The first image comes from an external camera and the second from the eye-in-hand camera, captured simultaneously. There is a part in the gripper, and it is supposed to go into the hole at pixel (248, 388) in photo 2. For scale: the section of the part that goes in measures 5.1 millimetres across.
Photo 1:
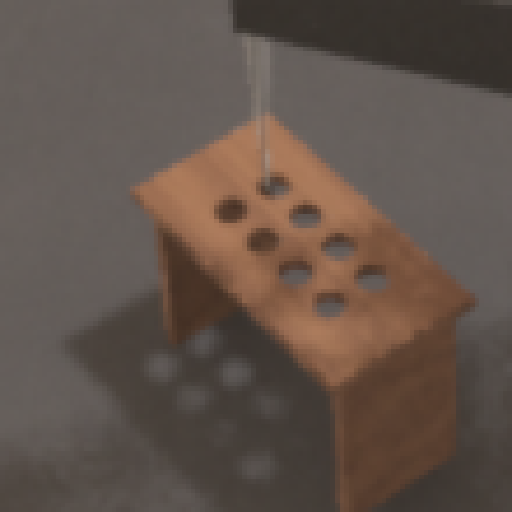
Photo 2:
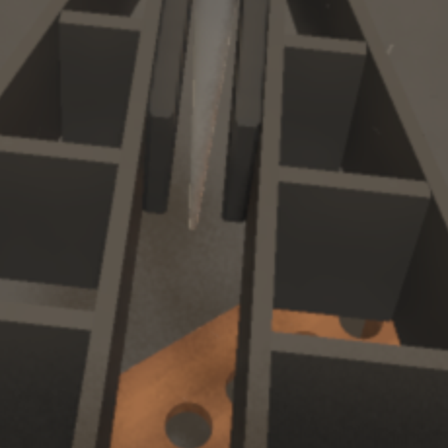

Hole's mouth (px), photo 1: x=295, y=272
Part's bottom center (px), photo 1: x=266, y=186
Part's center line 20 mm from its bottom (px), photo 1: x=261, y=113
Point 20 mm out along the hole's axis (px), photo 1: x=291, y=205
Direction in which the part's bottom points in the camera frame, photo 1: [0.07, 0.73, 0.68]
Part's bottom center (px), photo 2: x=192, y=227
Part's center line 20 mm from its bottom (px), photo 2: x=201, y=141
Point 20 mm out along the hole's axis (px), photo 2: x=260, y=324
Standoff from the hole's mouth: 37.4 mm
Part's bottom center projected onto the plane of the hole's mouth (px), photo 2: x=179, y=357
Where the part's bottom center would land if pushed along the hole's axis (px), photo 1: x=275, y=313
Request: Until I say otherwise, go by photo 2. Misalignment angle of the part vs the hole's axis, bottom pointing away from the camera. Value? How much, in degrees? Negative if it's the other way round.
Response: 0
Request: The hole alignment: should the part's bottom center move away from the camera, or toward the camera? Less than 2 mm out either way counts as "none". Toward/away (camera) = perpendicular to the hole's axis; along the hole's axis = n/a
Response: Toward
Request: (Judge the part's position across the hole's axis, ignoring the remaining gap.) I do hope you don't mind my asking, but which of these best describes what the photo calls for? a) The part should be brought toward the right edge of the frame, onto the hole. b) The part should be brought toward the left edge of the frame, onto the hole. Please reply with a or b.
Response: a
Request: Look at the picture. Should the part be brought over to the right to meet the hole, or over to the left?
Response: right
